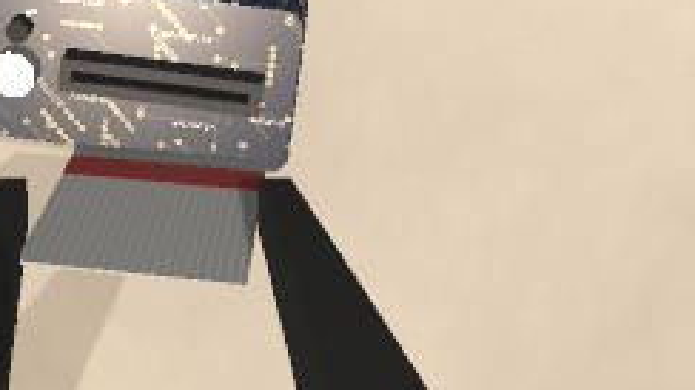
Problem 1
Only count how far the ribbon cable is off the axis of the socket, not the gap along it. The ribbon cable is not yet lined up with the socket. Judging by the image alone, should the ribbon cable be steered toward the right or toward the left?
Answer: Toward the left

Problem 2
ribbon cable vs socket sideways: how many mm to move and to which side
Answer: 5 mm, left

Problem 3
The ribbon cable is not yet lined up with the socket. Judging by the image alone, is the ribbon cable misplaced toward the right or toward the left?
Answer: Toward the right

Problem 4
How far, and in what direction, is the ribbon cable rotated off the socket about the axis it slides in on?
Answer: 3 degrees counterclockwise

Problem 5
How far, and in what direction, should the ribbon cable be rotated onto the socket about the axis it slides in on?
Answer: 3 degrees clockwise

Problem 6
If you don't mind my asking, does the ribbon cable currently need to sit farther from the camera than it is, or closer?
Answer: closer

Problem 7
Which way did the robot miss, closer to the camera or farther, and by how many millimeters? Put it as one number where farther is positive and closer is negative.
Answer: +2 mm
